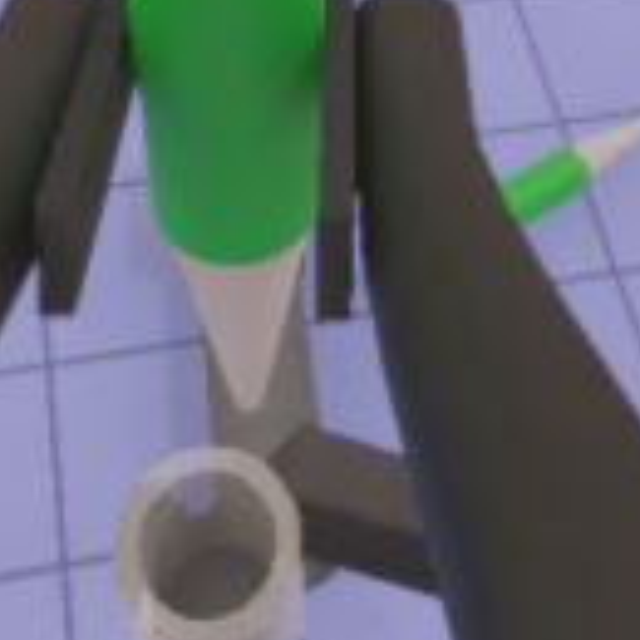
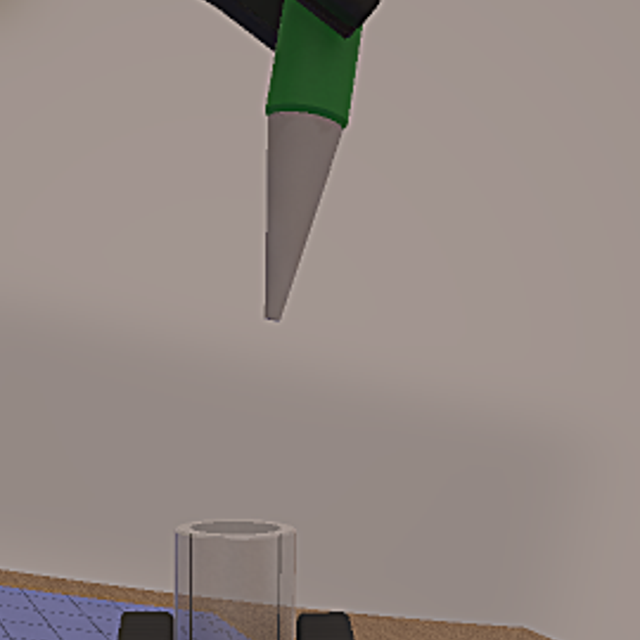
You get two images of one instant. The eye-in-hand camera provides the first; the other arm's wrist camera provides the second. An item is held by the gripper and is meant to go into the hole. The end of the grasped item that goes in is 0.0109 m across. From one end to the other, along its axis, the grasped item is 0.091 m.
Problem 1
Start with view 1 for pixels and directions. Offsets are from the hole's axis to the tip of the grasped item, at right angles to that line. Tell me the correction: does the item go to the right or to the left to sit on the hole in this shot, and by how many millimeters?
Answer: To the left, 4.4 millimeters

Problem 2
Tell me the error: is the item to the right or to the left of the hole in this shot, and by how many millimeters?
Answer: To the right, 4.4 millimeters

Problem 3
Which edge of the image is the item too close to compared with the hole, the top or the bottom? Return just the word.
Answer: top

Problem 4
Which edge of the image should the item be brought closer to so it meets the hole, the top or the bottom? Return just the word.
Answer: bottom
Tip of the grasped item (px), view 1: (248, 397)
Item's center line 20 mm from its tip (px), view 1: (241, 262)
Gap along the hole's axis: 29.4 mm
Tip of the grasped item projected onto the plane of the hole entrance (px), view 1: (257, 498)
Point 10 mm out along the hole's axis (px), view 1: (202, 513)
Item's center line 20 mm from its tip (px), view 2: (295, 181)
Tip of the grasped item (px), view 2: (272, 319)
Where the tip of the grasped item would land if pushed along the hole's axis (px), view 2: (270, 531)
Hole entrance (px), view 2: (235, 527)
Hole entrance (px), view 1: (207, 543)

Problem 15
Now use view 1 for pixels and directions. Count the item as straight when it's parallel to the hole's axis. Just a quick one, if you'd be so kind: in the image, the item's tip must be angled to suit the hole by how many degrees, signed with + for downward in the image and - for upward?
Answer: -10°

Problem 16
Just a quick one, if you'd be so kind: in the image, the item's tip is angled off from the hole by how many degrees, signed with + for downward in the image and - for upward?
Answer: +10°

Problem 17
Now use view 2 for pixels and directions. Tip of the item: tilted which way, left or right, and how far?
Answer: 9° to the left
